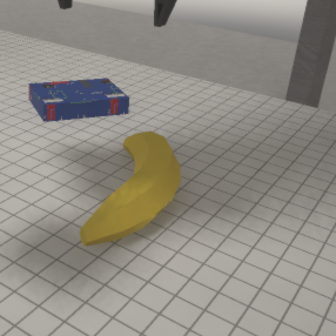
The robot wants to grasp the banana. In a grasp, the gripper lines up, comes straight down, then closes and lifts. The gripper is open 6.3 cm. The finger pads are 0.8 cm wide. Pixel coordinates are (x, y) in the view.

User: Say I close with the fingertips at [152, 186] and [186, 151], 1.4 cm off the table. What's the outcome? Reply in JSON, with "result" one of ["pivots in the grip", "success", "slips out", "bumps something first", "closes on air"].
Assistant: {"result": "bumps something first"}
